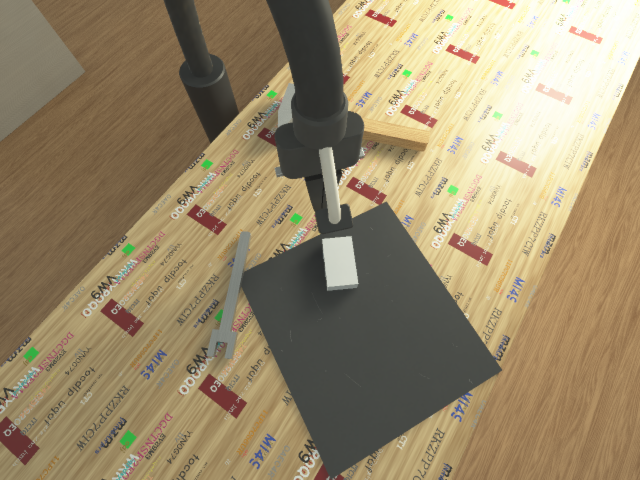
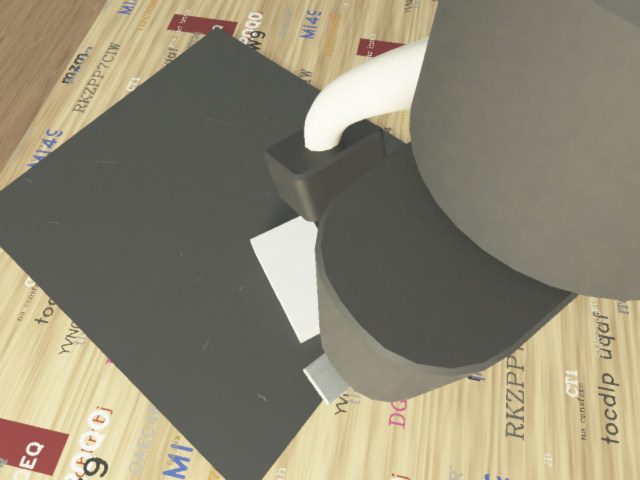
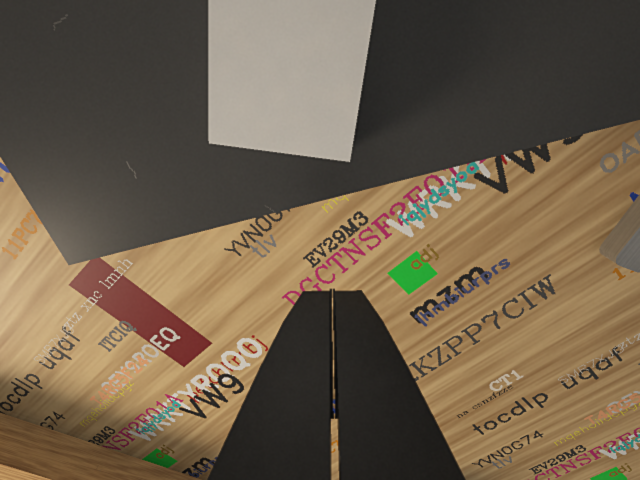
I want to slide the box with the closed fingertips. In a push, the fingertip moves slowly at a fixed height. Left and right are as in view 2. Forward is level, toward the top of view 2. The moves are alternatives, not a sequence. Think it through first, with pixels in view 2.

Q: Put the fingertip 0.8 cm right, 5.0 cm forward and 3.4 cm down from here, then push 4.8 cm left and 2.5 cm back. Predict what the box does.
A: Center of mass: [304, 276]
Path: [397, 282] to [327, 318]
Looking along the push, its line passes 3.6 cm left of the center of mass.
Pushing on the left turns it clockwise.
Answer: It slides, and turns clockwise by about 30° (seen from above).

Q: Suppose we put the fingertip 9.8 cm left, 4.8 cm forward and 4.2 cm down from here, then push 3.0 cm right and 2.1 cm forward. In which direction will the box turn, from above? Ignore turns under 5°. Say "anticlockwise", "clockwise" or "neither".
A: Center of mass: [304, 276]
Path: [244, 289] to [287, 261]
Looking along the push, its line passes 1.7 cm left of the center of mass.
Pushing on the left turns it clockwise.
Answer: clockwise

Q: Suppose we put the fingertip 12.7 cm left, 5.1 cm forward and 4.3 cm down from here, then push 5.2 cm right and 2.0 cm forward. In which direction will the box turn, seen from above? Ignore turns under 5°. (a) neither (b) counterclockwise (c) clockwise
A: Center of mass: [304, 276]
Path: [203, 285] to [278, 258]
Looking along the push, its line passes 2.0 cm left of the center of mass.
Pushing on the left turns it clockwise.
Answer: c

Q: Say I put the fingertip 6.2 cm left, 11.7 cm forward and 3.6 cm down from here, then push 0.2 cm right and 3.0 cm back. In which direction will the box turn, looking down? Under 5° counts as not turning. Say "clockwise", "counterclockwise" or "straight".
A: Center of mass: [304, 276]
Path: [296, 199] to [298, 234]
Looking along the push, its line passes 0.3 cm right of the center of mass.
That leaves almost no lever to turn it.
Answer: straight
